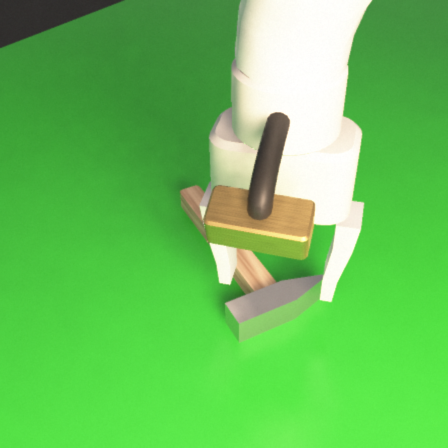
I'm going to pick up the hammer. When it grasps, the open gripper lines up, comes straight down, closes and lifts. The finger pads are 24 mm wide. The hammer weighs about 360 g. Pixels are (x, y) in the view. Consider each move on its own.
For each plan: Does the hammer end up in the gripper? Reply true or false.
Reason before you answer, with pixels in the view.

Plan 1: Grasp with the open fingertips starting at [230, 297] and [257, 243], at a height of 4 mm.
Way in: clear.
The fingers overlap it by 14 mm from their tips.
Width at the pads: 50 mm
Once gripped, the pads press on it head-on.
Weight: about 360 g
Center of mass: [266, 299], 45 mm horizontally from the middle of where it's gripped
The pads can hold that.
Answer: true

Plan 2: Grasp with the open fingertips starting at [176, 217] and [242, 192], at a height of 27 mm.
Way in: clear.
Between the pads: nothing. They close 9 mm short of it.
Answer: false

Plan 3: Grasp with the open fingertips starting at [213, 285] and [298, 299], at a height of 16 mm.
Way in: a finger hits the hammer at [311, 284].
Answer: false

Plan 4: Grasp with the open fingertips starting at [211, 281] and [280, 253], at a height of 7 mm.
Way in: clear.
The fingers overlap it by 11 mm from their tips.
Width at the pads: 22 mm
Once gripped, the pads press on it head-on.
Weight: about 360 g
Center of mass: [266, 299], 45 mm horizontally from the middle of where it's gripped
The pads can hold that.
Answer: true

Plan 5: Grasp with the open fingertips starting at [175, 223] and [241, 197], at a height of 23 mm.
Way in: clear.
Between the pads: nothing. They close 5 mm short of it.
Answer: false
